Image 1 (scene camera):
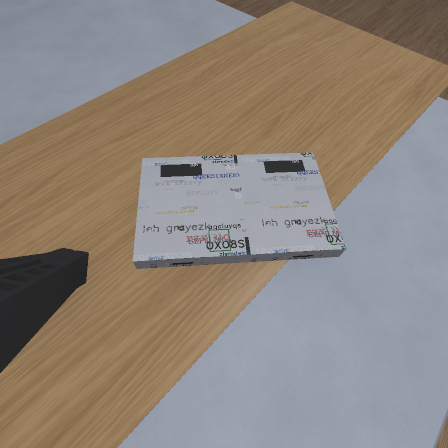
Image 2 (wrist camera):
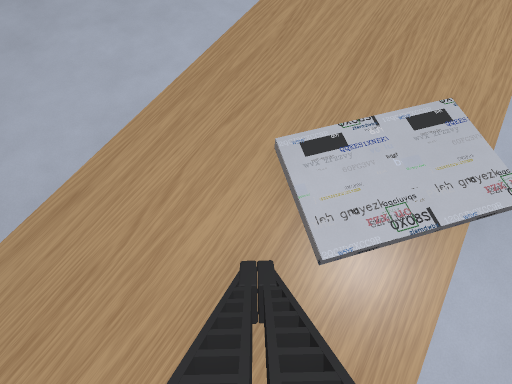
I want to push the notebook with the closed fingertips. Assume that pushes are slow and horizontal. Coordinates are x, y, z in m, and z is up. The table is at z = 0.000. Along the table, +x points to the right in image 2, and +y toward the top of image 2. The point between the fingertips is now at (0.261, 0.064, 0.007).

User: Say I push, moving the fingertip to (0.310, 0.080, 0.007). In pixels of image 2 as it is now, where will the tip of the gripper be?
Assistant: (348, 246)

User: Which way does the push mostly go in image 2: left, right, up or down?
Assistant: right

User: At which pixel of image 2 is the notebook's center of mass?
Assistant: (392, 172)

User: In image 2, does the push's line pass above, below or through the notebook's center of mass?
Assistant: Below it

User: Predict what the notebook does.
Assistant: It slides, and turns counterclockwise by about 10° (seen from above).

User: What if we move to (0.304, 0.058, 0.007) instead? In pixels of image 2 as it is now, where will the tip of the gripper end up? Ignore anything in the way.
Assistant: (341, 288)

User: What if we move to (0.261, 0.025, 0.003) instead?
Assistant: (257, 363)
